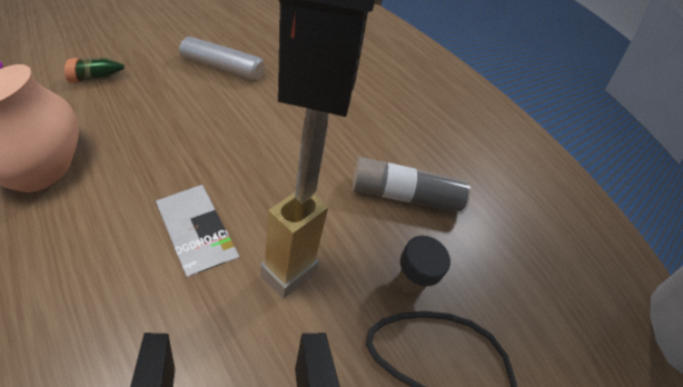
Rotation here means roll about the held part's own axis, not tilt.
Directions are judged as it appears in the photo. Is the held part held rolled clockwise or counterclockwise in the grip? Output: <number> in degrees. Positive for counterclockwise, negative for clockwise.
-31.4
